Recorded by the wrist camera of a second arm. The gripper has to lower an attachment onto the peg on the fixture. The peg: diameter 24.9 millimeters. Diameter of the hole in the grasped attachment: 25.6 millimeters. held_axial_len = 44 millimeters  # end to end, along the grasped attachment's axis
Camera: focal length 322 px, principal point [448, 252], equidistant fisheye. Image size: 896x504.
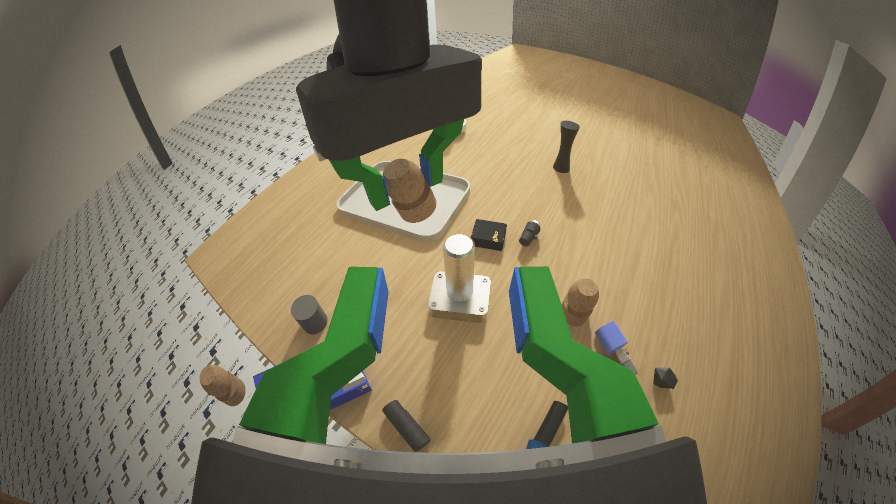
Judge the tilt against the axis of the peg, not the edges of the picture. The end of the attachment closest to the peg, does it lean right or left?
It leans right.
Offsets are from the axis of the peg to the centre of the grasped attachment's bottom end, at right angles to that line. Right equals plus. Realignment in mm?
28.9 mm
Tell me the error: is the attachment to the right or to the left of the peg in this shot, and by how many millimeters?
To the left, 28.9 millimeters
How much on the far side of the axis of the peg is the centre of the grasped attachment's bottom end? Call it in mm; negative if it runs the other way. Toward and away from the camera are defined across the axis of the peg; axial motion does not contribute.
+21.3
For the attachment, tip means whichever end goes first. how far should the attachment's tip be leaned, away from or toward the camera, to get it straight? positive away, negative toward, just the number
-10°
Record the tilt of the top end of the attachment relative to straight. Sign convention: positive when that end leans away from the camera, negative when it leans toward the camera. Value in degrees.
-10°
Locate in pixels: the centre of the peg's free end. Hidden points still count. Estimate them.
[458, 244]
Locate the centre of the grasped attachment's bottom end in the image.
[417, 206]
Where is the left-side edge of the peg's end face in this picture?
[445, 245]
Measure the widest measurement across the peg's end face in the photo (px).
27 px
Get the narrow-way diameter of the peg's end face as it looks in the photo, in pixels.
20 px
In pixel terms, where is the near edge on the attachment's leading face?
[419, 222]
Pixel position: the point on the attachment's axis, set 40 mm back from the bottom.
[398, 172]
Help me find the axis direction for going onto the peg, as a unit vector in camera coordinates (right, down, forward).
[0.04, 0.65, 0.76]
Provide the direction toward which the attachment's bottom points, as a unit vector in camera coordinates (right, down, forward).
[0.26, 0.47, 0.84]
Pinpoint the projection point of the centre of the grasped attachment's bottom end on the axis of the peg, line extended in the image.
[458, 222]
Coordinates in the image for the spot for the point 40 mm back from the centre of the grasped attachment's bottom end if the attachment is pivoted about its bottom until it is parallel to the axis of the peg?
[412, 163]
